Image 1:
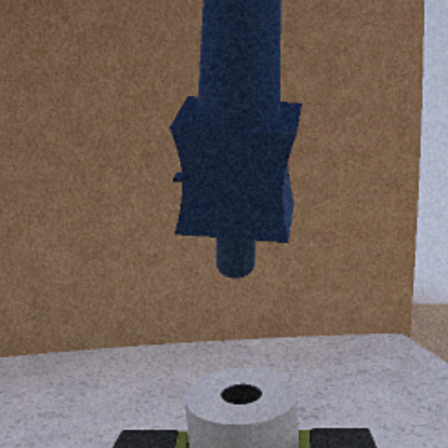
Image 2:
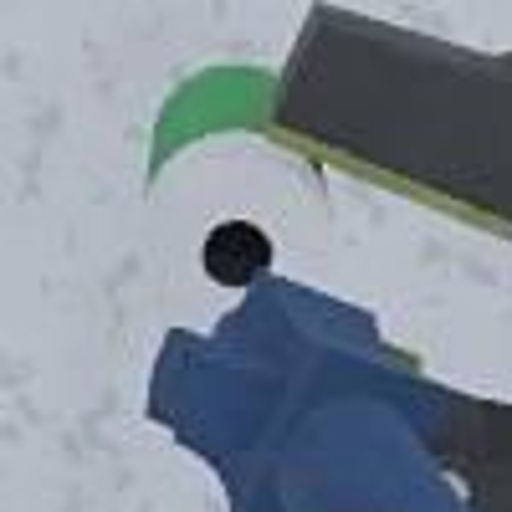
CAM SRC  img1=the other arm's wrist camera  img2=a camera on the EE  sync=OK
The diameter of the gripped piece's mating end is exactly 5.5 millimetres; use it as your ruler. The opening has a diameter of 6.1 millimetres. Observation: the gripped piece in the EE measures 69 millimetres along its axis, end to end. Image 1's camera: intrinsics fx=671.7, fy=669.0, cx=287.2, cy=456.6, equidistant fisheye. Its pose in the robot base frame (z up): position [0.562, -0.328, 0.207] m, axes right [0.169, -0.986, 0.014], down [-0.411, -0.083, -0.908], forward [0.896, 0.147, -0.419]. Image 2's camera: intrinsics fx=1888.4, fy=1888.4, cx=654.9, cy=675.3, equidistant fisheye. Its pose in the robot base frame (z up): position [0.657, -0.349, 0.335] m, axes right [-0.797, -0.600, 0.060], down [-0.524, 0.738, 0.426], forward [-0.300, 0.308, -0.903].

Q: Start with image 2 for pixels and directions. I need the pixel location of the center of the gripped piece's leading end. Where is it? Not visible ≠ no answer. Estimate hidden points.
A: (239, 334)
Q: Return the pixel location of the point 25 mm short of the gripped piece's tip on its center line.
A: (350, 472)
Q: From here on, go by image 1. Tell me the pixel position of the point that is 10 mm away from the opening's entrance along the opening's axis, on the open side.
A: (238, 335)
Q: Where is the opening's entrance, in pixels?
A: (241, 394)
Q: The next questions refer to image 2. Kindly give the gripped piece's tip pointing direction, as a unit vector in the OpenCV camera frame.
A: [-0.48, -0.52, 0.71]
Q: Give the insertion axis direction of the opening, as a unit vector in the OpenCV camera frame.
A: [-0.21, -0.51, 0.83]
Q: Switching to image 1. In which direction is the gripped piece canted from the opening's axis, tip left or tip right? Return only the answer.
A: Left
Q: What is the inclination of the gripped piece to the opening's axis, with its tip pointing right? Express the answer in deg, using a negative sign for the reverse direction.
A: -3
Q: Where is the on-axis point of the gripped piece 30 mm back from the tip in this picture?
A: (240, 64)
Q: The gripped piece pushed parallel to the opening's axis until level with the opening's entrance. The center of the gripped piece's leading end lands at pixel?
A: (241, 394)
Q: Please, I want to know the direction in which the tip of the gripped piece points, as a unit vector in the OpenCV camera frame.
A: [-0.06, 0.62, 0.78]
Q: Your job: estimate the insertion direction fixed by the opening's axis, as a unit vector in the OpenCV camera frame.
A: [0.01, 0.82, 0.58]
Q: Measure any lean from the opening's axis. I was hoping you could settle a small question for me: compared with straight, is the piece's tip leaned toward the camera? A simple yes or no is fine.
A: No
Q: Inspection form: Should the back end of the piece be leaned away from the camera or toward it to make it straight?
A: The back end should be leaned 16° away from the camera.
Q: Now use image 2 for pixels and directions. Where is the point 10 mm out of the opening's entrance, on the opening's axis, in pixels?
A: (238, 291)
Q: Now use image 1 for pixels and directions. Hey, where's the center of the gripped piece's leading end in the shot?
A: (235, 268)
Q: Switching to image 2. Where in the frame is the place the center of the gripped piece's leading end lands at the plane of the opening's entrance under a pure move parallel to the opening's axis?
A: (237, 254)
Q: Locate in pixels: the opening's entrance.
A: (237, 254)
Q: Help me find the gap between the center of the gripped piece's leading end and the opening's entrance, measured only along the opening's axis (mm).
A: 20 mm
